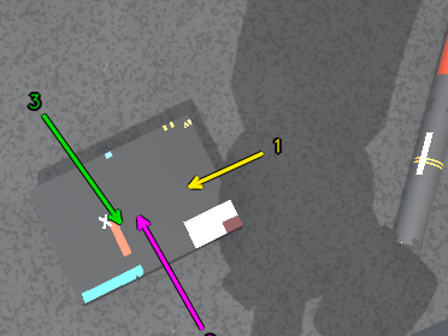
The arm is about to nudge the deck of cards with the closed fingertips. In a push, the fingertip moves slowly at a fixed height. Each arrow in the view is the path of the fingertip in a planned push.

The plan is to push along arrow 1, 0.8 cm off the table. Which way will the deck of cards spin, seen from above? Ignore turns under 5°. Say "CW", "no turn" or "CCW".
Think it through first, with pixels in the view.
The push goes from [261, 153] to [190, 186].
In the view, it goes mostly left.
The center of mass is at [137, 210].
The push's line passes through the center of mass.
Pushing left, through the center of mass, slides it with almost no turn.
Answer: no turn
